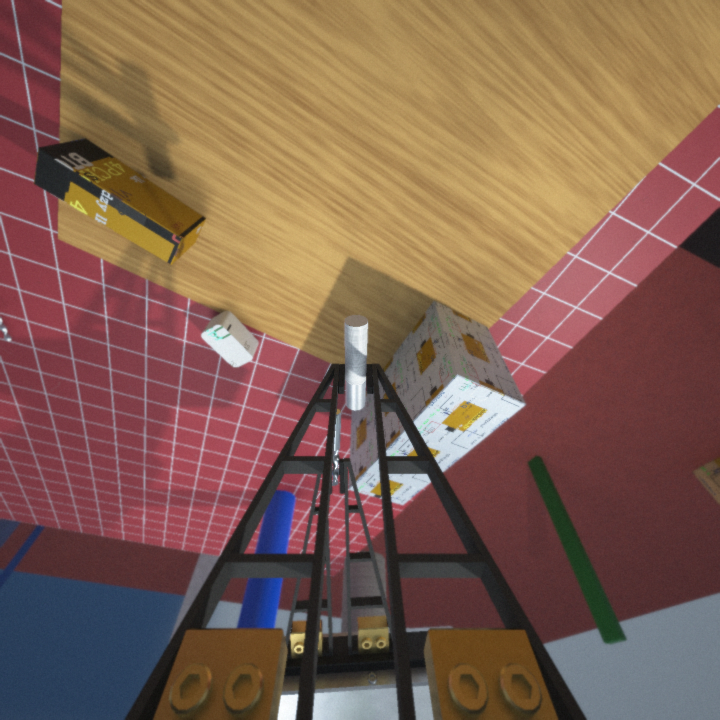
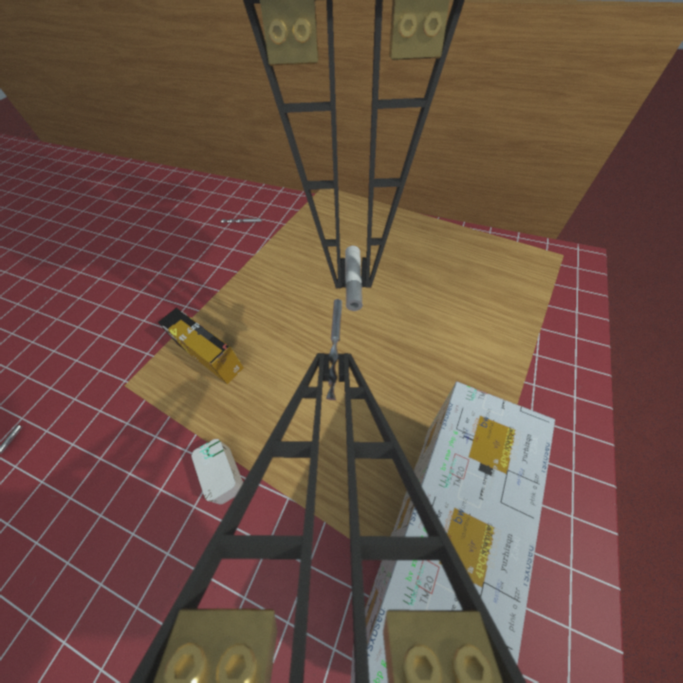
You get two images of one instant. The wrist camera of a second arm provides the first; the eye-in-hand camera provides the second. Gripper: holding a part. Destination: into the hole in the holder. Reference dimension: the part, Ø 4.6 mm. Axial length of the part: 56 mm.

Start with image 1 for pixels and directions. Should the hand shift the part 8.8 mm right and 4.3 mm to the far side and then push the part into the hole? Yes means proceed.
No. Tilt the part's tail end 3° right, pivoting on its leading end. Then make that move, and push it straight in.
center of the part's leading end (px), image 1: [336, 411]
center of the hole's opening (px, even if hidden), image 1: [355, 403]
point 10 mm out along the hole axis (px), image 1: [355, 418]
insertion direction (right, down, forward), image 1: [0.01, -0.80, -0.61]
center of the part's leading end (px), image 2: [337, 301]
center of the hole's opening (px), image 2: [354, 305]
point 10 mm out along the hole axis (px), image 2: [354, 320]
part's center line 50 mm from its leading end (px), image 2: [332, 386]
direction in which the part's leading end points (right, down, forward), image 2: [0.05, -0.81, 0.58]
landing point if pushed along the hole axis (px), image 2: [337, 300]
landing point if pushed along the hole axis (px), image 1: [336, 410]
